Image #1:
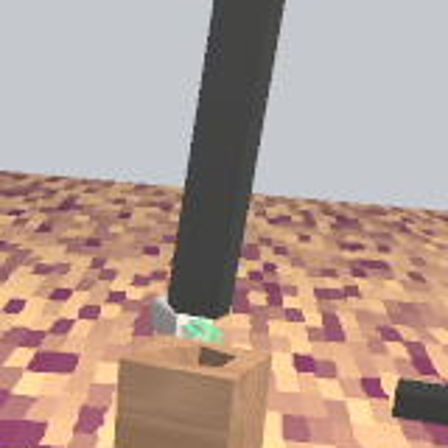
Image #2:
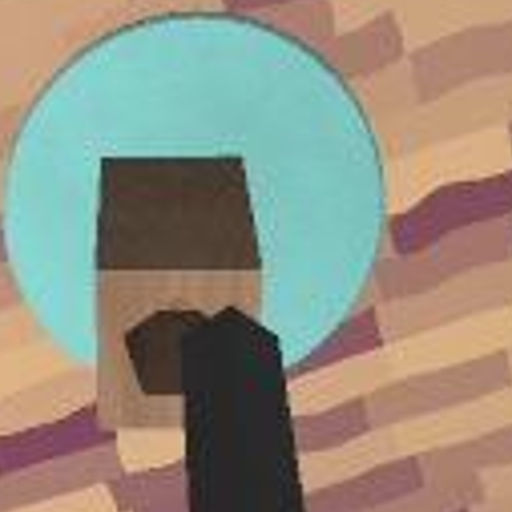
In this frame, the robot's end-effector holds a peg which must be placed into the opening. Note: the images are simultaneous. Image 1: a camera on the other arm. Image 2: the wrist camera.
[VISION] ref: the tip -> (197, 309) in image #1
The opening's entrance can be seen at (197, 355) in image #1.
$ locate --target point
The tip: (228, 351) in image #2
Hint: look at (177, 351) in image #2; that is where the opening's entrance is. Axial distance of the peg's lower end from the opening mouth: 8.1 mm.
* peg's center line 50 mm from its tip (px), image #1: (236, 73)
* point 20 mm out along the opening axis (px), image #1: (205, 263)
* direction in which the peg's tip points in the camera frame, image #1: [-0.17, 0.93, 0.34]
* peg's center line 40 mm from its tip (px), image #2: (244, 510)
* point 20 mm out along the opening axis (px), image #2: (180, 411)
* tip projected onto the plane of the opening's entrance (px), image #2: (225, 328)
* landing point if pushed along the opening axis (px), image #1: (194, 346)
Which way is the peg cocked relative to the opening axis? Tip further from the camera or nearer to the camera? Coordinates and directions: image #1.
further
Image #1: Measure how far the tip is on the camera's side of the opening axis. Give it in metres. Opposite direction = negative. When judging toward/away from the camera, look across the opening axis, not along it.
-0.0080
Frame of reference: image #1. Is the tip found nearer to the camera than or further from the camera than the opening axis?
further
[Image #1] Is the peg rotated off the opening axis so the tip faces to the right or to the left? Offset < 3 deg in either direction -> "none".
left
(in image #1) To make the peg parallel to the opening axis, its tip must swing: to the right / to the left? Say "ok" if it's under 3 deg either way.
right
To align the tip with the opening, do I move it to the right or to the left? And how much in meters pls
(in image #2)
left, 0.0075 m
